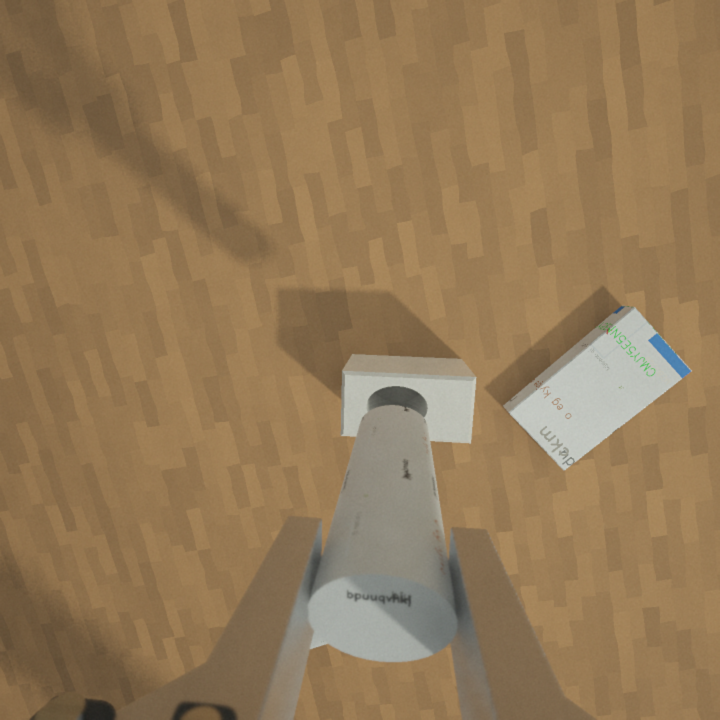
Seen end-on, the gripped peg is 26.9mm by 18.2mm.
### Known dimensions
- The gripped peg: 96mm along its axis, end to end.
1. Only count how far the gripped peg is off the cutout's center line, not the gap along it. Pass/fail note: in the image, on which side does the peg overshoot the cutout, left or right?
Left
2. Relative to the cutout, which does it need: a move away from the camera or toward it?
away
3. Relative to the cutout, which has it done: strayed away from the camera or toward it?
toward
